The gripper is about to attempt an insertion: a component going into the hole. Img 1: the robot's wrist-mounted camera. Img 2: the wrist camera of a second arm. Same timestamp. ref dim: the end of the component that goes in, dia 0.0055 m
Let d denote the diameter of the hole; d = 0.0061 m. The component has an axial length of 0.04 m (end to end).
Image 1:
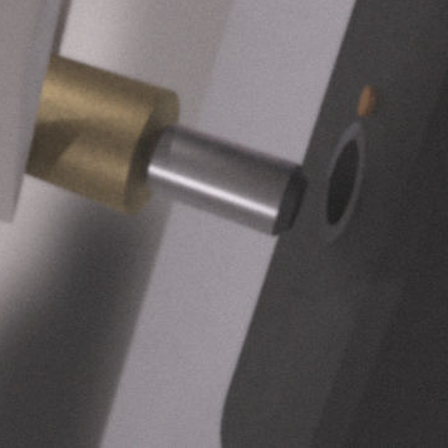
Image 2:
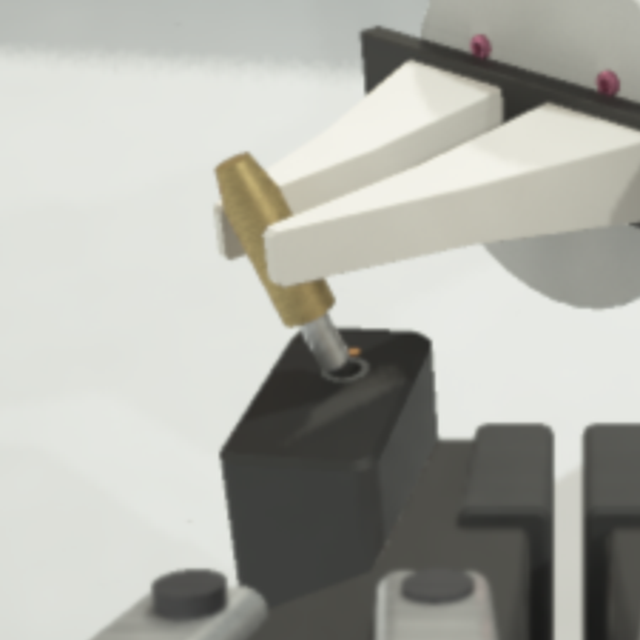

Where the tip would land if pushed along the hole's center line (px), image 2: x=338, y=376
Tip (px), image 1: x=298, y=204
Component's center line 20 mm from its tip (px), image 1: x=48, y=116
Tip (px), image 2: x=337, y=365
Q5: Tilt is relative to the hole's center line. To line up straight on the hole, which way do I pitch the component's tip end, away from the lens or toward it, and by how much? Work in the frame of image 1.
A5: Away from the lens, 20°
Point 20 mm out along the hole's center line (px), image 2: x=335, y=266
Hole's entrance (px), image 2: x=345, y=369
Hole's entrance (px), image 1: x=342, y=182
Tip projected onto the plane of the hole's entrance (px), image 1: x=330, y=212
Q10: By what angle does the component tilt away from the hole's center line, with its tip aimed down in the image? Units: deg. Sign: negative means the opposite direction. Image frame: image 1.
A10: 5
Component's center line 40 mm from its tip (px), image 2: x=232, y=163
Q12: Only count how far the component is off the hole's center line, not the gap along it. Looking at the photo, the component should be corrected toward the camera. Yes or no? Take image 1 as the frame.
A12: Yes
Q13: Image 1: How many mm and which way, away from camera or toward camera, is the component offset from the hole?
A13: 1.2 mm away from the camera.
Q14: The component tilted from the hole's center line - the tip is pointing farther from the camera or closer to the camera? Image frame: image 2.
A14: Closer
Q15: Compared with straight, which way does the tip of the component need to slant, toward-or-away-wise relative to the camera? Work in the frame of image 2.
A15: Away from the camera
